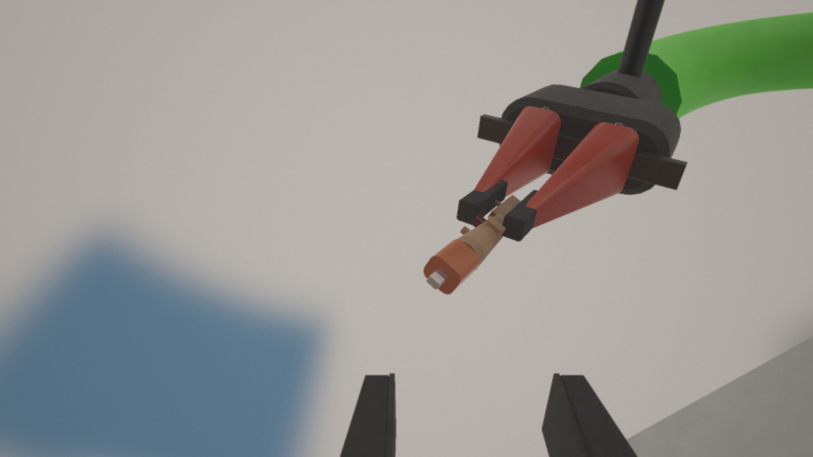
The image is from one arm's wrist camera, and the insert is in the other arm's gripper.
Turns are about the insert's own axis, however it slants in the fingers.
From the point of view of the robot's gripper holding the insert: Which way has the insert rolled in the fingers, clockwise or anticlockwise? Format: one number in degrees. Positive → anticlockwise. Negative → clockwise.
24
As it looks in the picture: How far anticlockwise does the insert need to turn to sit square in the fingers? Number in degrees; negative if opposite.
24
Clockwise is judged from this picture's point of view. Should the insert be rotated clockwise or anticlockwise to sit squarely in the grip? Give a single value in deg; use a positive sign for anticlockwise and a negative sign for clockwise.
24
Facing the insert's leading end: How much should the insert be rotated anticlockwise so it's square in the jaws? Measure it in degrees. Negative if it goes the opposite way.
24
